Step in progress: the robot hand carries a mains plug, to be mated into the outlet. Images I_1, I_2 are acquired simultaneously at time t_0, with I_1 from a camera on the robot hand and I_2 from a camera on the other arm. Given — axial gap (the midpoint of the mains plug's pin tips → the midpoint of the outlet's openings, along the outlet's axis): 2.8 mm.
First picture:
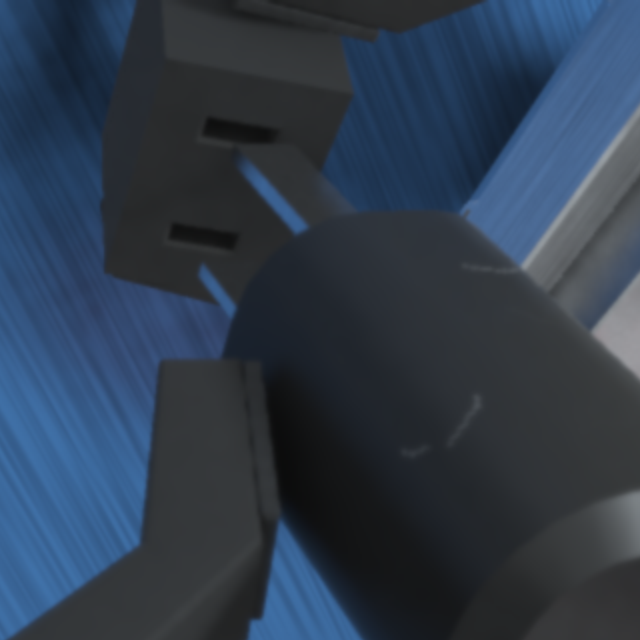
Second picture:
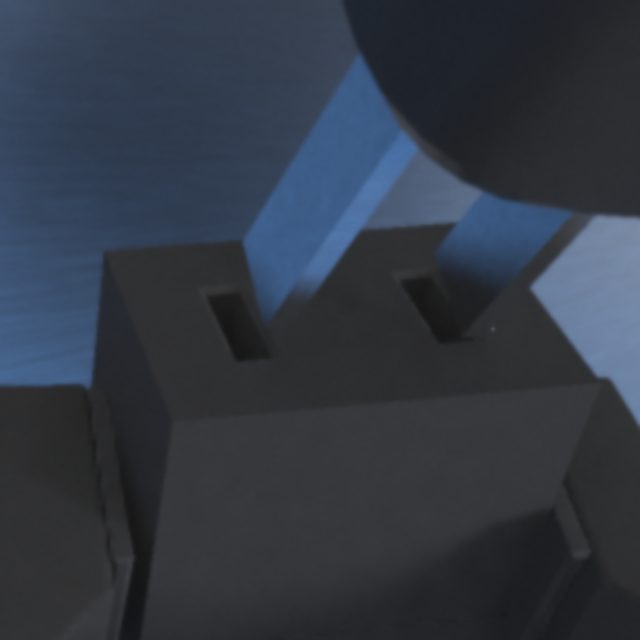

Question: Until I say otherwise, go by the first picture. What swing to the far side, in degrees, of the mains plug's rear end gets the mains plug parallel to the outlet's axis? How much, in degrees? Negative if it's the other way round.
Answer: 3
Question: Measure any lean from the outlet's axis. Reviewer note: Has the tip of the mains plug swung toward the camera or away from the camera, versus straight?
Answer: The tip has swung 3° away from the camera.
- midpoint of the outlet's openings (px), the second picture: (338, 313)
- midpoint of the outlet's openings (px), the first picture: (221, 189)
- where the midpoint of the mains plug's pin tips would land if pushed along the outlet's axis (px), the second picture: (351, 331)
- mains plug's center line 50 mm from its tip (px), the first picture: (546, 568)
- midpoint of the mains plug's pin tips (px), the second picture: (360, 293)
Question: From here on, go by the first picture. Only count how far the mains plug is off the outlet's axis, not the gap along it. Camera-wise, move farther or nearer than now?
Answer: Nearer
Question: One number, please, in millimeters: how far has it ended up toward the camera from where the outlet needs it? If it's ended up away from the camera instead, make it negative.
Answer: -0.6 mm
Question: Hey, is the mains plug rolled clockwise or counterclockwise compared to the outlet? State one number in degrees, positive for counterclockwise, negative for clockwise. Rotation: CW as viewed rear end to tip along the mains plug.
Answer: 0
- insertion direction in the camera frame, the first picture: [-0.01, -0.77, 0.64]
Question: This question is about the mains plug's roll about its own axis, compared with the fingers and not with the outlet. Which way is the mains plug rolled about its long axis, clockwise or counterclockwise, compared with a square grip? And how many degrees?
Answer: clockwise, 11 degrees
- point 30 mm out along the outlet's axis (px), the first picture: (246, 414)
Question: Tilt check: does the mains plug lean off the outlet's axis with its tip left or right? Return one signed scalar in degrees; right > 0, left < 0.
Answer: -21
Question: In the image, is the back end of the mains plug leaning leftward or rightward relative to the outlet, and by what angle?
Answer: Rightward, 21°
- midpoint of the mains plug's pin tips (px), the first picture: (242, 209)
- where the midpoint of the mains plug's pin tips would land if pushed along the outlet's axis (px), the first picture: (240, 191)
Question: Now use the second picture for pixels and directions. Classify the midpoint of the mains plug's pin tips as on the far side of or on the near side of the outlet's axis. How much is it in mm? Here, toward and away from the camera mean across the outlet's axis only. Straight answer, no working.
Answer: near side, 1.7 mm
